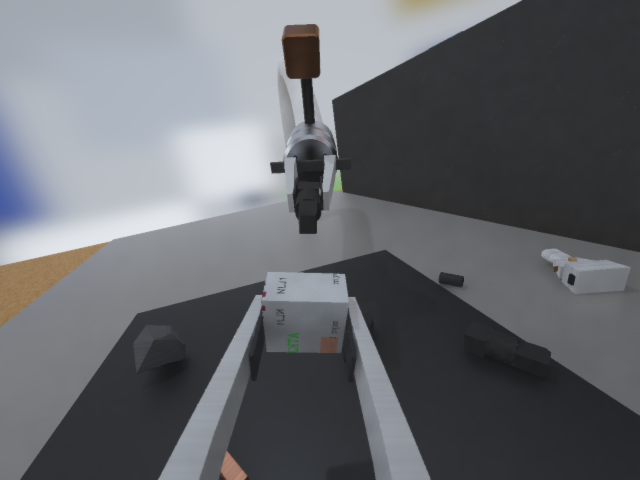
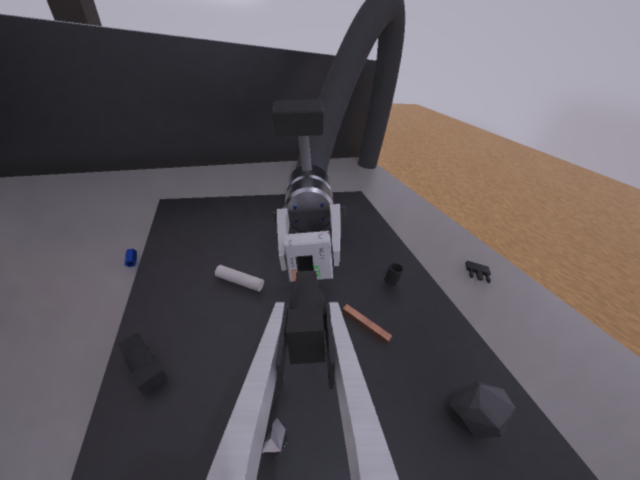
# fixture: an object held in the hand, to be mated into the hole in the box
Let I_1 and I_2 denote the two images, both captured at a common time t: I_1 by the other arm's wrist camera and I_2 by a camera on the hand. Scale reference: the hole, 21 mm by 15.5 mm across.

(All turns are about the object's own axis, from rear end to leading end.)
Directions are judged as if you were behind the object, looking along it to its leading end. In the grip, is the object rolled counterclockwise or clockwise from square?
counterclockwise
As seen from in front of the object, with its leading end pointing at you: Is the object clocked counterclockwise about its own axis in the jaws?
no
